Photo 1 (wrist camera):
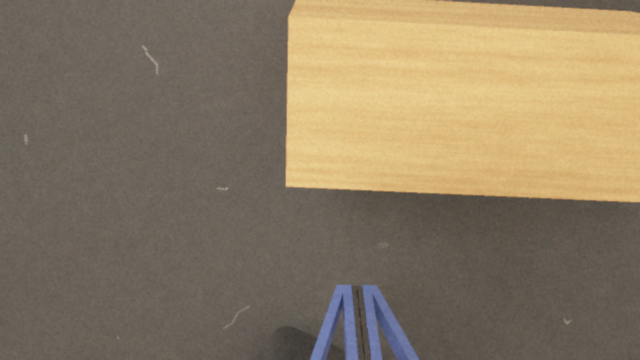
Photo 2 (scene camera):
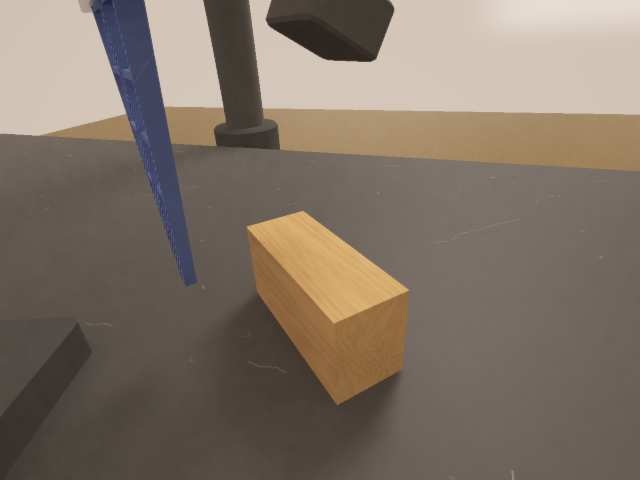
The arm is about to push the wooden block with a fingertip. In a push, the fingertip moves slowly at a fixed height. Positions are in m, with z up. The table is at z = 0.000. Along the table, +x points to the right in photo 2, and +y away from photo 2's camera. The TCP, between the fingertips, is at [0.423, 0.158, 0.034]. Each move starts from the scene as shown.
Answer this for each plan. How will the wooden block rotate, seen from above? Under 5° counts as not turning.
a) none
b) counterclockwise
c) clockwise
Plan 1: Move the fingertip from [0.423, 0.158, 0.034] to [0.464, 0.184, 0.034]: c
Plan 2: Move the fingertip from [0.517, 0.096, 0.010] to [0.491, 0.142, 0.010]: a
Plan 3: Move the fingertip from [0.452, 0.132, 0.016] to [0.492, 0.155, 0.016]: b
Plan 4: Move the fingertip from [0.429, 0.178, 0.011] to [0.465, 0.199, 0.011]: c
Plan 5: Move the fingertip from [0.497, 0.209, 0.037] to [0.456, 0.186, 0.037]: b
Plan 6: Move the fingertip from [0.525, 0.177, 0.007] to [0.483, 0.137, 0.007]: c
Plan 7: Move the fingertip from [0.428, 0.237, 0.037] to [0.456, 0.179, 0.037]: b
